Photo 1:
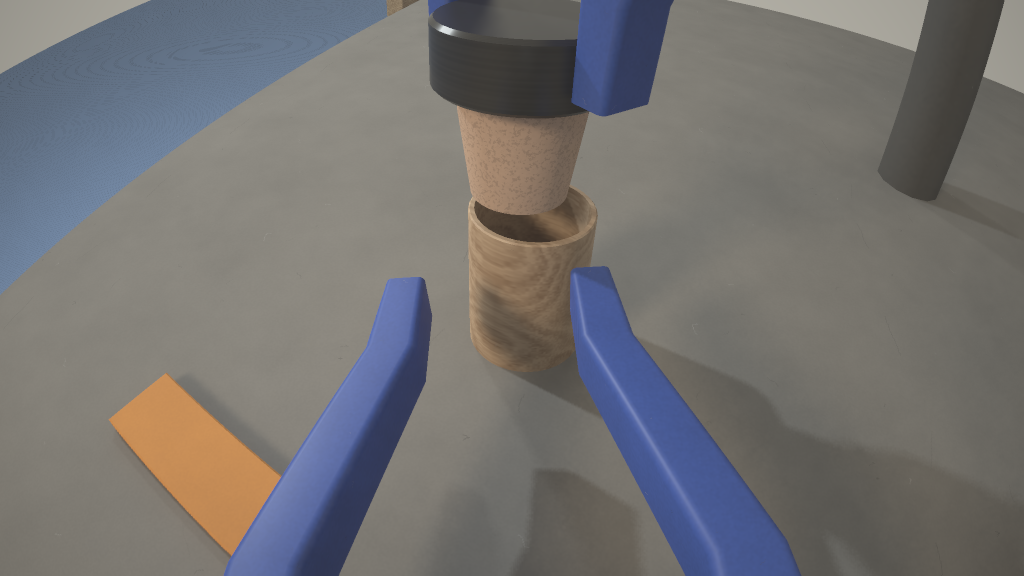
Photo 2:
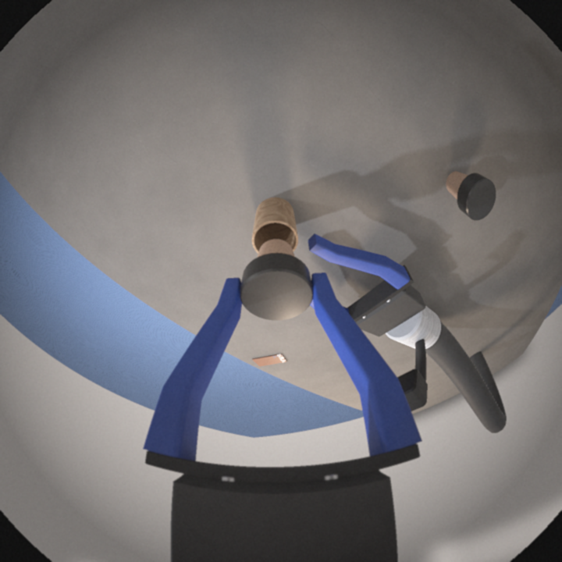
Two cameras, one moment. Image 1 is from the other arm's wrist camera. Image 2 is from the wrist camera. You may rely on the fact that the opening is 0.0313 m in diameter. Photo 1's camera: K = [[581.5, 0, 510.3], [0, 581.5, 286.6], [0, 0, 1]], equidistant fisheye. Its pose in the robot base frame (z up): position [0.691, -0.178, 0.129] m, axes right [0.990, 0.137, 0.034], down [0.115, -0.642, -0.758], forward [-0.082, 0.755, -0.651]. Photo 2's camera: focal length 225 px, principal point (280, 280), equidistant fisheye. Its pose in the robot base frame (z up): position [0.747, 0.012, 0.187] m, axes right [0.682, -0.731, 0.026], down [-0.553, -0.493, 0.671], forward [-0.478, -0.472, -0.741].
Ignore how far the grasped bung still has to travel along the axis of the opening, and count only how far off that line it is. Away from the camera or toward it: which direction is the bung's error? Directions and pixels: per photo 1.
Toward the camera.

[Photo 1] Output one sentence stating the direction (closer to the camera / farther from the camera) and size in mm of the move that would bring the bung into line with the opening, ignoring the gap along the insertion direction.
Move it 4 mm farther from the camera.
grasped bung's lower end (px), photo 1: (519, 188)
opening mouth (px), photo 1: (533, 207)
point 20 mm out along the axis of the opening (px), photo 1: (537, 139)
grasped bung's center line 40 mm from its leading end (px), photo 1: (526, 34)
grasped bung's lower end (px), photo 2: (276, 253)
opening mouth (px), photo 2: (275, 241)
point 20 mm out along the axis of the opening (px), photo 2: (275, 257)
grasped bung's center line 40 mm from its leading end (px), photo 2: (276, 292)
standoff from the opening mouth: 8 mm
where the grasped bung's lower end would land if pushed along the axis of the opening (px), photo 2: (275, 247)
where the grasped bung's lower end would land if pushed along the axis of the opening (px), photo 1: (517, 214)

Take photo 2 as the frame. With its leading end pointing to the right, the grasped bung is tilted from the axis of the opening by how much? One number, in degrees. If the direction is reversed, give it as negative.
0.0
